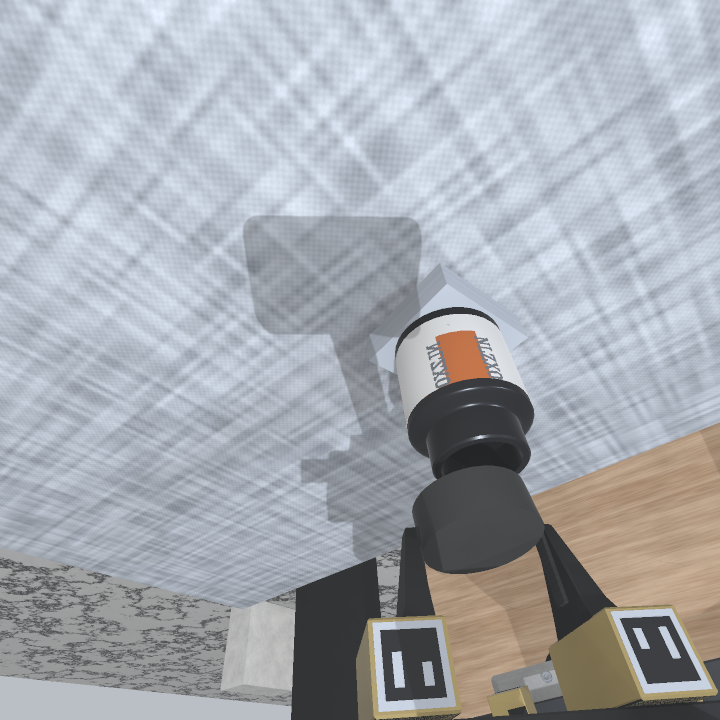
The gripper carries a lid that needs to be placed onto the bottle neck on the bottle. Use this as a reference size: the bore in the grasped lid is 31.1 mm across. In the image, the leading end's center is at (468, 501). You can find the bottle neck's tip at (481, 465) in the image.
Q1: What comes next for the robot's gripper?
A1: Tilt the lid's back end 6° left and 4° away from the camera, pivoting on its leading end. Shift the lid 6.8 mm right and 4.5 mm toward the camera. Then push it straight on.

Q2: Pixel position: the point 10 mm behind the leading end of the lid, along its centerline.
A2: (479, 531)

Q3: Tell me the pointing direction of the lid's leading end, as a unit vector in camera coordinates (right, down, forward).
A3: [-0.14, -0.63, 0.77]

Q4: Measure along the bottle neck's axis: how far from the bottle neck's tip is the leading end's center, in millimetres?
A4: 8.3 mm

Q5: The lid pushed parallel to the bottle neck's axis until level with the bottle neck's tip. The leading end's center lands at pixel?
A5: (462, 477)

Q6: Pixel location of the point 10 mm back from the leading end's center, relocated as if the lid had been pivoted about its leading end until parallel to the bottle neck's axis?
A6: (476, 533)
